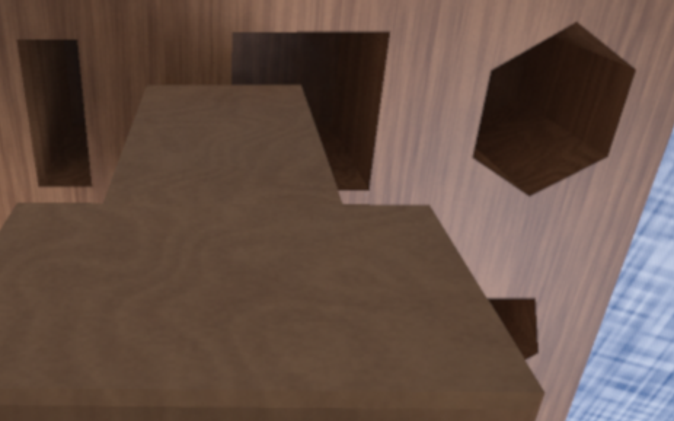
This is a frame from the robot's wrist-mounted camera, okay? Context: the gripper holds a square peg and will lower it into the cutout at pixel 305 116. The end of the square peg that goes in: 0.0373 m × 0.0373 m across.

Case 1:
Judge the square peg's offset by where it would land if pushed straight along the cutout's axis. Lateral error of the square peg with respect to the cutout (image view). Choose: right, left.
Left
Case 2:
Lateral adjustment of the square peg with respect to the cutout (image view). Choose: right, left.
Right
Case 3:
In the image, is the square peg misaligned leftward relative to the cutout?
Yes
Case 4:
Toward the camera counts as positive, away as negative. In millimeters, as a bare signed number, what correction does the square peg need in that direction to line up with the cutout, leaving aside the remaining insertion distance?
2.2
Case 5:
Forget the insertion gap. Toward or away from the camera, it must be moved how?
Toward the camera
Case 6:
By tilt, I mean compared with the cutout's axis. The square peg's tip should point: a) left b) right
a
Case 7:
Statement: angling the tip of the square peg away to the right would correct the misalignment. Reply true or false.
false
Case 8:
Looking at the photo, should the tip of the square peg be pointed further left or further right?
It should be pointed further left.
